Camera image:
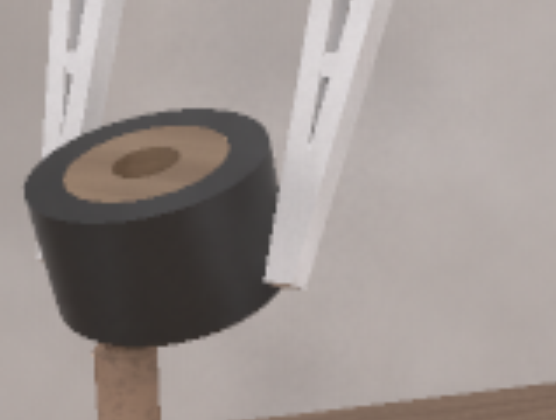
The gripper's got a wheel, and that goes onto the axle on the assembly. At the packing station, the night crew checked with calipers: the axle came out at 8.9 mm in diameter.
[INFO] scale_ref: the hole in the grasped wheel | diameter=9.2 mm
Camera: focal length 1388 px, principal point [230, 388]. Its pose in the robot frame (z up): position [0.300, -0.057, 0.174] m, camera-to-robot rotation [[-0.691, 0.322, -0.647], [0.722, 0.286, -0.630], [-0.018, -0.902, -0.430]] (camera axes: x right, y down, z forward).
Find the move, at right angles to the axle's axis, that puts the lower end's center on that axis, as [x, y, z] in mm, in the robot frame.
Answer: [6.8, -3.6, 0.0]

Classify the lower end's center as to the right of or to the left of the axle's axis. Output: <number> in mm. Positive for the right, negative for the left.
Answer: 7

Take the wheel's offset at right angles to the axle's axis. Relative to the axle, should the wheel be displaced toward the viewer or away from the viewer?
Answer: Toward the viewer

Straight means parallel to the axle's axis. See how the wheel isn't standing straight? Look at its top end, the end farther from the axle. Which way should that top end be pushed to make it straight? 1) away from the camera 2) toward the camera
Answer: 1

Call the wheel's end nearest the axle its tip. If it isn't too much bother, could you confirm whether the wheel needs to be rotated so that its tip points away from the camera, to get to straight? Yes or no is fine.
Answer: No

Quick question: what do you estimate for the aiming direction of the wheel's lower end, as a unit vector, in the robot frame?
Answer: [-0.22, 0.03, -0.98]

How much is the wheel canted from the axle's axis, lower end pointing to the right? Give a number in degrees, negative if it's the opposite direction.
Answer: 10

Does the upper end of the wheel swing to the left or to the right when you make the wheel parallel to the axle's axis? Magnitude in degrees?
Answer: 10° right

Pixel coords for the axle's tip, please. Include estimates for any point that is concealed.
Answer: [124, 342]

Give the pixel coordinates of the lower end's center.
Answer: [176, 285]

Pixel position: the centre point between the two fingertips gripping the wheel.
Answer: [164, 273]

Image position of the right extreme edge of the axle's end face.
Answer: [149, 341]

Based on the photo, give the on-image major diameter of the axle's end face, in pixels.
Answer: 48

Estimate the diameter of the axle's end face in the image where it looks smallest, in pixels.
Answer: 19

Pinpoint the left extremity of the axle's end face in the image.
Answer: [100, 343]

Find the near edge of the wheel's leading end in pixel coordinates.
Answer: [184, 345]

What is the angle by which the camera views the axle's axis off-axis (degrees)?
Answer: 67

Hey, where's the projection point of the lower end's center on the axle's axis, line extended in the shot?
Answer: [122, 292]
